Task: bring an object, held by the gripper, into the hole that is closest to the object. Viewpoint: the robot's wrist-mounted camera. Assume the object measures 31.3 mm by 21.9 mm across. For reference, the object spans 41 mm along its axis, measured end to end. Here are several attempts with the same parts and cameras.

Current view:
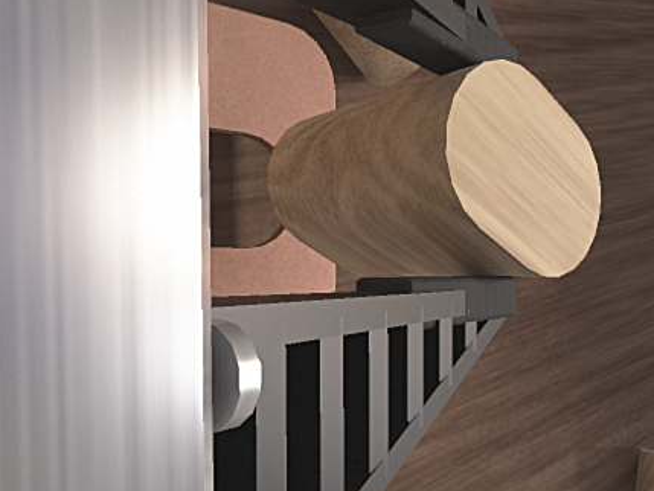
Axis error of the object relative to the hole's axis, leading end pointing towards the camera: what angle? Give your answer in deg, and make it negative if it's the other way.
0
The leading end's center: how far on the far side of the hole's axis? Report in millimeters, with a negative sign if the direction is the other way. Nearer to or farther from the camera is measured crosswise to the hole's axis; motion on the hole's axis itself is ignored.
7
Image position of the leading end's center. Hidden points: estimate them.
[346, 199]

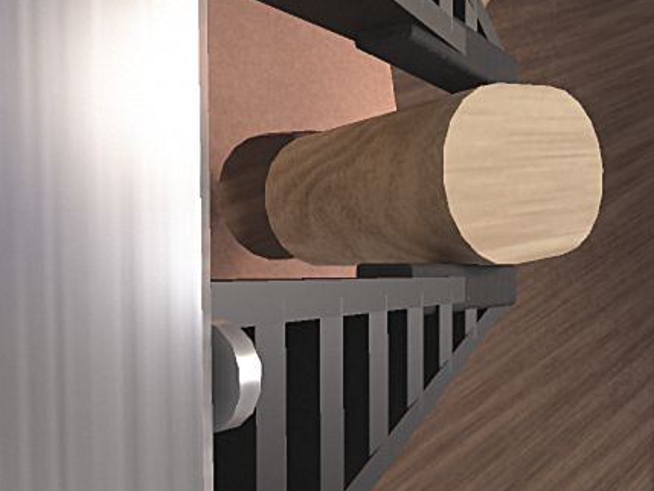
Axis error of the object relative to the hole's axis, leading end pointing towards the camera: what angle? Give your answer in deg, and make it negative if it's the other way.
1
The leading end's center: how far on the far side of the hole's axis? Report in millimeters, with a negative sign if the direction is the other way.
0
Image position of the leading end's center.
[346, 199]

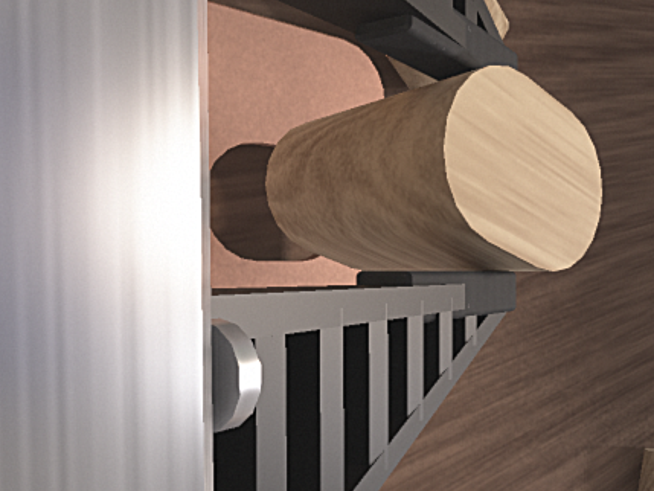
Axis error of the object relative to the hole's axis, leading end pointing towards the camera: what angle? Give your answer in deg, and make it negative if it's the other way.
-1
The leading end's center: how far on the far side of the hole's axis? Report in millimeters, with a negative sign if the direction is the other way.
-2
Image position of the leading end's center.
[346, 199]

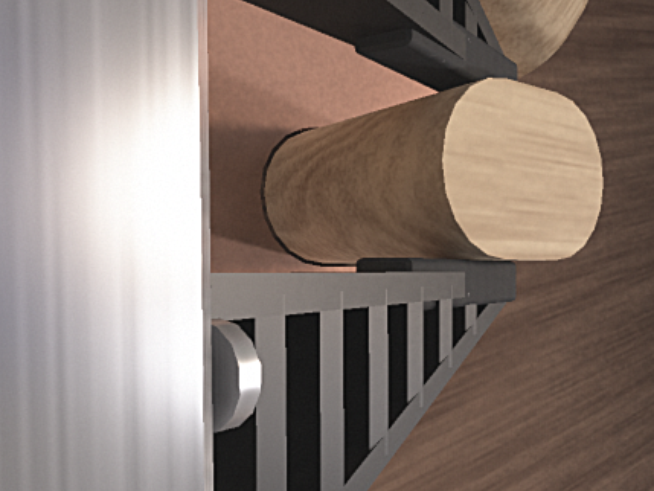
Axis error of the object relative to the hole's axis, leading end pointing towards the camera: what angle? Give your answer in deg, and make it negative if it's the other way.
0
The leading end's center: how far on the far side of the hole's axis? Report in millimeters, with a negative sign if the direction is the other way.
0
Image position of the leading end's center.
[346, 199]

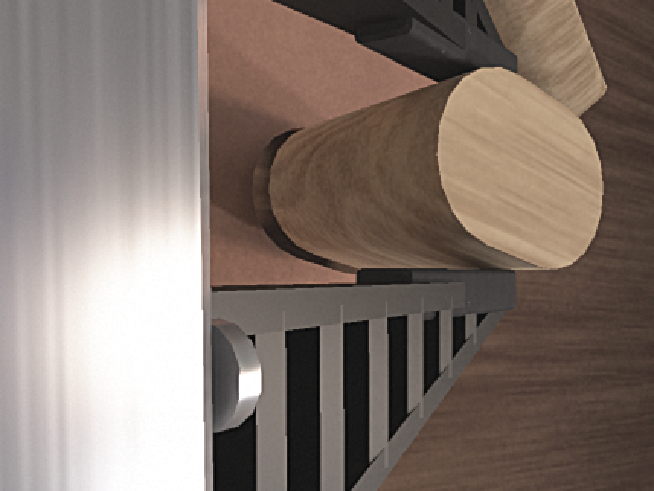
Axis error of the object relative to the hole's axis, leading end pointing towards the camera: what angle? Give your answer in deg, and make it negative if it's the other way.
0
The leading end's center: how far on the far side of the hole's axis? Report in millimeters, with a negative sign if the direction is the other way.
0
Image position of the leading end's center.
[350, 200]

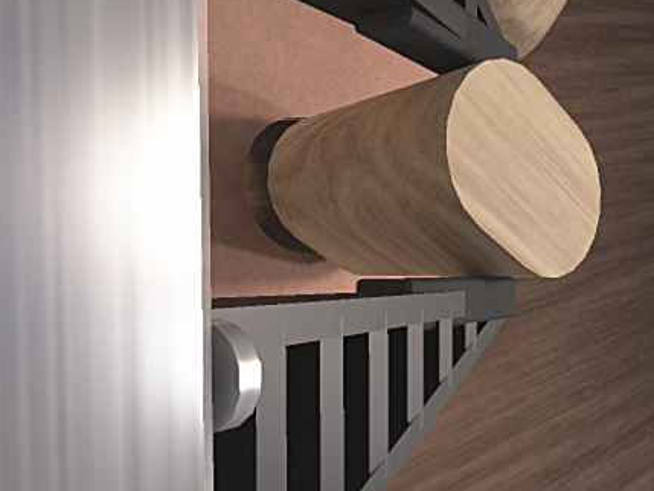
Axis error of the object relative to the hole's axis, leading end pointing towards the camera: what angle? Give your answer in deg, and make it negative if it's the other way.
0
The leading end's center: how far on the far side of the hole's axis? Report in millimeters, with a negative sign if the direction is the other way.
0
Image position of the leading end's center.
[346, 199]

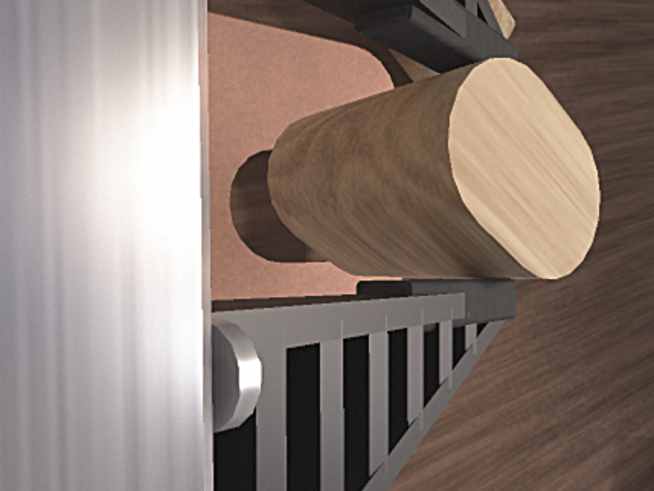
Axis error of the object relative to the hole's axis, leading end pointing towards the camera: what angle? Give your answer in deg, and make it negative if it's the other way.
0
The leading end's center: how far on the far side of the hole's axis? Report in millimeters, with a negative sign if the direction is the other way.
-7
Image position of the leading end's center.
[345, 198]

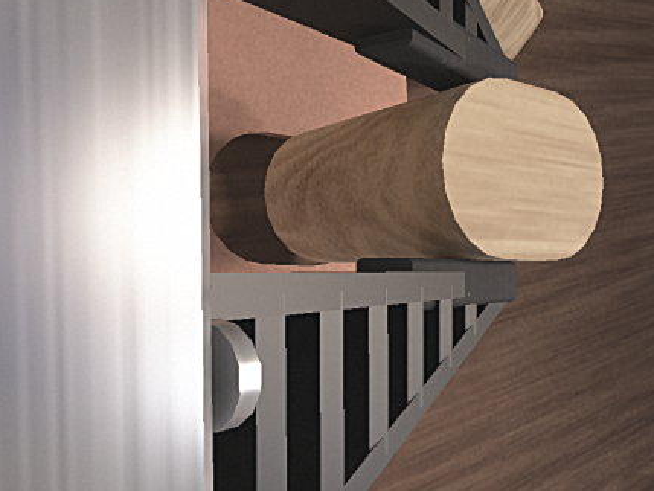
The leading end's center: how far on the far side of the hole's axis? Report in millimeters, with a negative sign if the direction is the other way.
4
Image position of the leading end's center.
[346, 199]
